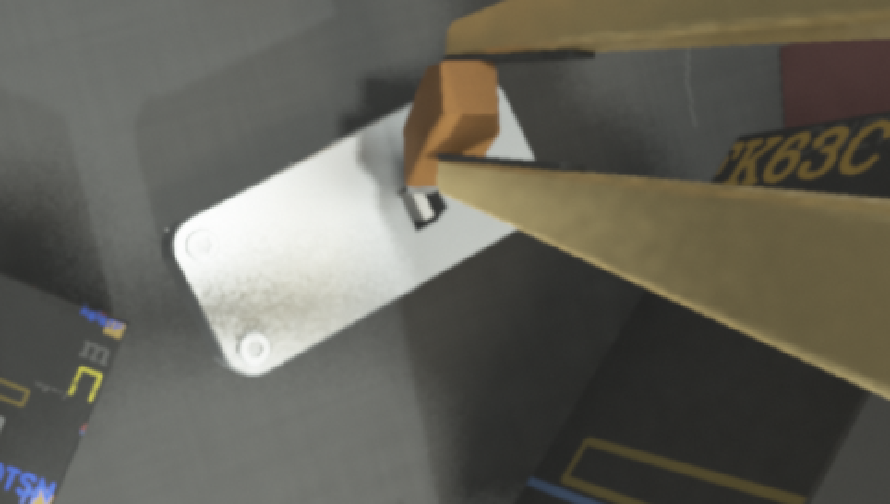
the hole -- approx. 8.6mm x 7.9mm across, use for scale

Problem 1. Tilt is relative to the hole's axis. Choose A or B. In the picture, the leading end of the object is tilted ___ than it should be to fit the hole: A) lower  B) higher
A

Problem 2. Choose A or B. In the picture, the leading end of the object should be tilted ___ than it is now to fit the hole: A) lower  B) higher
B

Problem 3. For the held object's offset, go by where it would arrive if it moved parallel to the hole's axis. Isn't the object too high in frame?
Yes

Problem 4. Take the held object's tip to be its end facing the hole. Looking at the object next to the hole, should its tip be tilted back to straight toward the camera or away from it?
Its tip should be tilted back toward the camera.

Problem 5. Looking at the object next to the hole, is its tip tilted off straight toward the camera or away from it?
Its tip is tilted off away from the camera.

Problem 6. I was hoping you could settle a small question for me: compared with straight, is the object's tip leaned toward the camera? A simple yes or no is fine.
No

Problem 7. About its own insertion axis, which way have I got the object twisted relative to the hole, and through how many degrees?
Clockwise, through 28 degrees.
